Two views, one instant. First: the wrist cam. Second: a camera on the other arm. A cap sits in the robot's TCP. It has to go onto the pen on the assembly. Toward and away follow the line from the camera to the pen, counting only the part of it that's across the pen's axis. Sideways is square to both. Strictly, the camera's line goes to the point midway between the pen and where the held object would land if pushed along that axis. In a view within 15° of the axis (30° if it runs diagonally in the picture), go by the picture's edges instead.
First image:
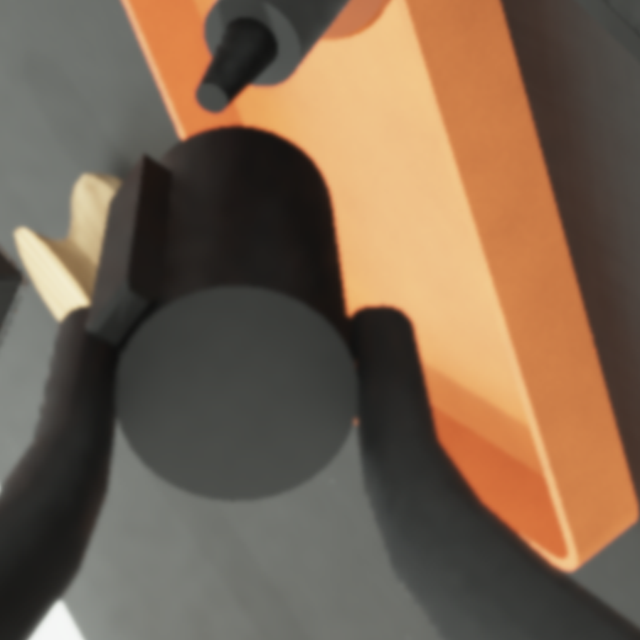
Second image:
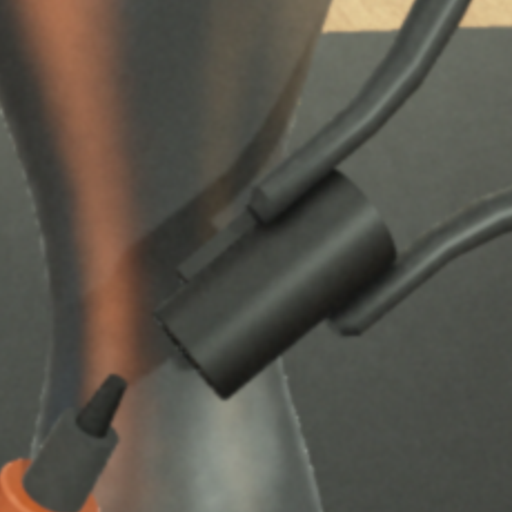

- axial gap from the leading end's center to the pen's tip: 9 mm
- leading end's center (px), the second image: [187, 358]

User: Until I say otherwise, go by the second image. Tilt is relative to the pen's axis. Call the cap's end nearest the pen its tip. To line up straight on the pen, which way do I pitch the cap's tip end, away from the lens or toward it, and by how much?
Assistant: Away from the lens, 23°

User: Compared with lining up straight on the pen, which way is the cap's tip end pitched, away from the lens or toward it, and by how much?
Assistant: Toward the lens, 23°
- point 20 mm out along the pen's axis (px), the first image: [102, 249]

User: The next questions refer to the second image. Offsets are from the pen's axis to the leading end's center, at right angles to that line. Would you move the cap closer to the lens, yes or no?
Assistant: No

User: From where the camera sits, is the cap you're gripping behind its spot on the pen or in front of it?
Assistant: In front
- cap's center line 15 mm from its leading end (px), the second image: [274, 286]
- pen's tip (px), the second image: [118, 380]
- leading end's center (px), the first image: [236, 216]

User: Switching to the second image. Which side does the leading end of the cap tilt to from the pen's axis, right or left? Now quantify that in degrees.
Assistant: left, 19 deg

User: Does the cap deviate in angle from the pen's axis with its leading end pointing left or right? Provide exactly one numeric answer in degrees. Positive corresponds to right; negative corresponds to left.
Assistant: -19
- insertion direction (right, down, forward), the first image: [0.39, -0.66, 0.64]
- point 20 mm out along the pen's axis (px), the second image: [189, 258]
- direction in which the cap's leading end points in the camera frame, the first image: [0.00, -0.46, 0.89]
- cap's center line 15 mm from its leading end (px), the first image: [236, 297]
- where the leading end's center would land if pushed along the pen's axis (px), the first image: [280, 149]
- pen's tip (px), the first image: [210, 98]
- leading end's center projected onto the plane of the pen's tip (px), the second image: [155, 411]
